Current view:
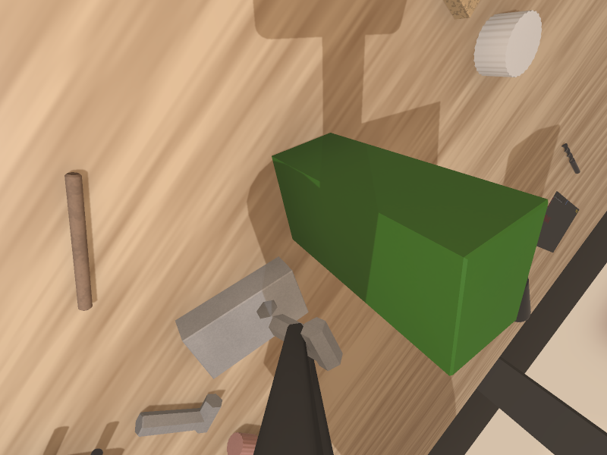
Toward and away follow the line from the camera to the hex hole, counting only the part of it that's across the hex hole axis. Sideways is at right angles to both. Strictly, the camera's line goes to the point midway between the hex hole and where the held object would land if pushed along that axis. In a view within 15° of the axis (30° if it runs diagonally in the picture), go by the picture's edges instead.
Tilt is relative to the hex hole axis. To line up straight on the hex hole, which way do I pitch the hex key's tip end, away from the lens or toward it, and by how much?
Toward the lens, 15°

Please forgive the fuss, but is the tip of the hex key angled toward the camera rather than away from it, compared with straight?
No

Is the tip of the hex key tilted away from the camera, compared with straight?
Yes

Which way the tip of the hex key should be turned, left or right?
It should be turned to the right.

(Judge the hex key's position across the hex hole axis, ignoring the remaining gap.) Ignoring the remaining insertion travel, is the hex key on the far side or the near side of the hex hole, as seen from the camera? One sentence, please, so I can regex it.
It is on the far side.

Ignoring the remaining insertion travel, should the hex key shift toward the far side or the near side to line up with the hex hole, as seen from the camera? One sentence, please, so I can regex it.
It should shift toward the near side.

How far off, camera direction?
4 mm too far from the camera.
